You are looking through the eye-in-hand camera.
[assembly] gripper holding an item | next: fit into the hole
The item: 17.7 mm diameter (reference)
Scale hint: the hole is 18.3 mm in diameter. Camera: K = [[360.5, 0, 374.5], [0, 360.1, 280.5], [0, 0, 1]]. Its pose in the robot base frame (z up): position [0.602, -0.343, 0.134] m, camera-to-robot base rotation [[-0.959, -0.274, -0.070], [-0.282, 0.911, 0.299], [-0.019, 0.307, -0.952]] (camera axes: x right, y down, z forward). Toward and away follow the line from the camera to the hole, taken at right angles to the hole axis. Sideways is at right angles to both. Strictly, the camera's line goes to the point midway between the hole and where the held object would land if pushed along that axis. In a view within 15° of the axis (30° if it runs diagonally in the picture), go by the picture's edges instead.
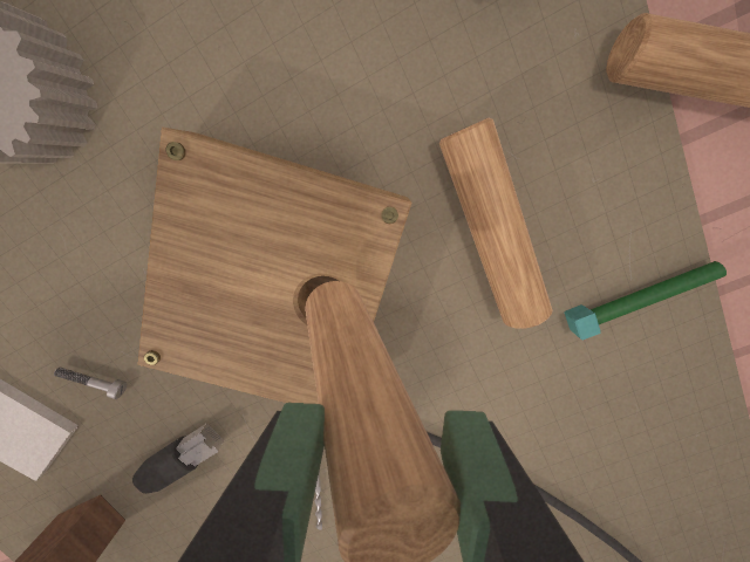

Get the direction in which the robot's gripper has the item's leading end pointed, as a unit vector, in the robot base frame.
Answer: [0.27, -0.01, -0.96]
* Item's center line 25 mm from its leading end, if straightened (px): (321, 344)
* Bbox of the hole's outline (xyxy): [297, 277, 350, 327]
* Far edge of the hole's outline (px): (315, 325)
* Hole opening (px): (323, 302)
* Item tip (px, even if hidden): (333, 306)
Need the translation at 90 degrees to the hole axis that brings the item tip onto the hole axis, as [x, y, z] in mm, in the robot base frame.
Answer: [3.7, 3.7, 0.0]
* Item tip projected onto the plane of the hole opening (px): (337, 296)
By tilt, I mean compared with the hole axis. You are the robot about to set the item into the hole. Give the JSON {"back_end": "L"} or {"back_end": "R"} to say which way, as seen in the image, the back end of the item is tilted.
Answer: {"back_end": "R"}
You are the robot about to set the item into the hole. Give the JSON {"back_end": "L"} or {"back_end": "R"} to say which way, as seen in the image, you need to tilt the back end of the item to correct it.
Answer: {"back_end": "L"}
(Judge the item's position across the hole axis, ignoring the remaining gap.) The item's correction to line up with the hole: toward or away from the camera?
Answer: Away
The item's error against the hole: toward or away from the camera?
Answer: Toward
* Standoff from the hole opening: 8.9 mm
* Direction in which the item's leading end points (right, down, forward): [-0.24, -0.38, 0.90]
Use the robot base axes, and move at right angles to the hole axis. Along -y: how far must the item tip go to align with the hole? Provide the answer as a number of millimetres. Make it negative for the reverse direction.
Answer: -3.7
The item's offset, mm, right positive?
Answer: 3.4 mm
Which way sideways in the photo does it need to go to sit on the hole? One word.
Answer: left
